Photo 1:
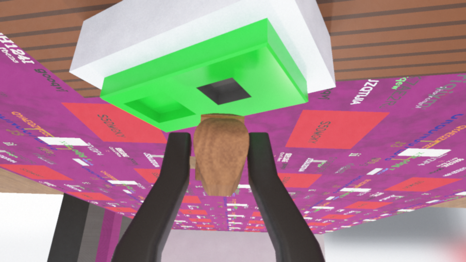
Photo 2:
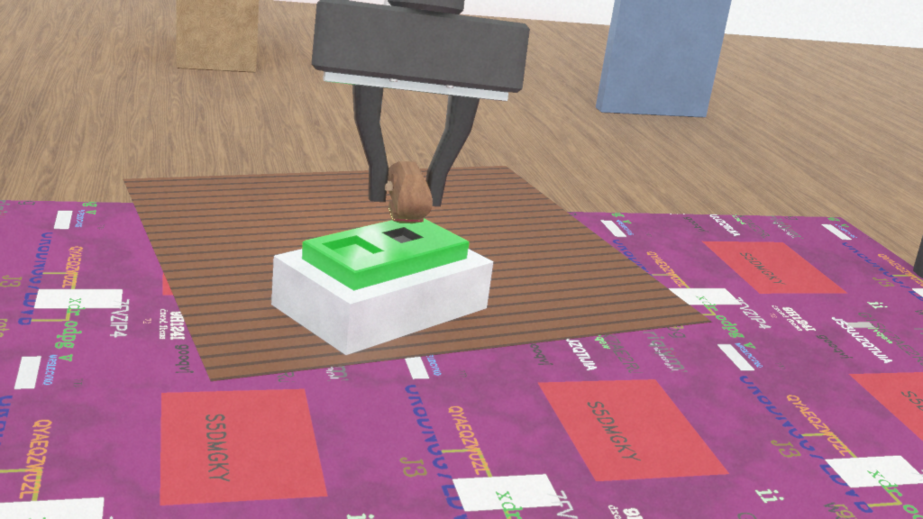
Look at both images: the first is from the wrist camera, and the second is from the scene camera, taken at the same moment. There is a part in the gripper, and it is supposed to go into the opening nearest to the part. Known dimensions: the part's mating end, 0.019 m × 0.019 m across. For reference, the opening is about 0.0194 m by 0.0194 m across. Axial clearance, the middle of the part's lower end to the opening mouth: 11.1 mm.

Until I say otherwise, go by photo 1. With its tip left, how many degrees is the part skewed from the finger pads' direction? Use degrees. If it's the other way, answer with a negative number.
-3

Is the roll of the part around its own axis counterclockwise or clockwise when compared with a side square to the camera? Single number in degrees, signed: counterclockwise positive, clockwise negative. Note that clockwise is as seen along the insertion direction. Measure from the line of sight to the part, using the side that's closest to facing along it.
0

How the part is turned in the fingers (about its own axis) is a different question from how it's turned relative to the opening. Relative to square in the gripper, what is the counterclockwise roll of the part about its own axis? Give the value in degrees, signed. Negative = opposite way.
0

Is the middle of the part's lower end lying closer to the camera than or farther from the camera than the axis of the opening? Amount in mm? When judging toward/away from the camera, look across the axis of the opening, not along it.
3.8 mm farther

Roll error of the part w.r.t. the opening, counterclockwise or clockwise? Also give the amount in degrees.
32° clockwise

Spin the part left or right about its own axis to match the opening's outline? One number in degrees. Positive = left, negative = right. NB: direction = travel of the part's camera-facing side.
32

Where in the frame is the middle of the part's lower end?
[222, 117]

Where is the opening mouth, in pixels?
[224, 92]

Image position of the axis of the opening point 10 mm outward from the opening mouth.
[223, 111]

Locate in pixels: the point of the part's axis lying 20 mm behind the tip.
[221, 157]

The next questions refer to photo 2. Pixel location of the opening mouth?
[402, 235]

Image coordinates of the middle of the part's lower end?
[405, 220]

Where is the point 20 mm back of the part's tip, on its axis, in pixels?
[408, 190]

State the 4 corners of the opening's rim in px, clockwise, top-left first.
[380, 232], [404, 226], [424, 237], [401, 243]

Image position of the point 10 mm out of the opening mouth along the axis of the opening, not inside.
[404, 220]

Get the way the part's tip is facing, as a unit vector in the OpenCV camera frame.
[-0.12, 0.91, 0.40]

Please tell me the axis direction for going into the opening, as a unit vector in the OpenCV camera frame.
[-0.12, 0.91, 0.40]

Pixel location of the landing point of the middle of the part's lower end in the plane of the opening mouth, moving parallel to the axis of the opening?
[403, 237]

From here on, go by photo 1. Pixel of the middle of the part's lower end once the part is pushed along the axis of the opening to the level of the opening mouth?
[223, 96]

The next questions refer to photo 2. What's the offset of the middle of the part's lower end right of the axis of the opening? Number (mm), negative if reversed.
0.5
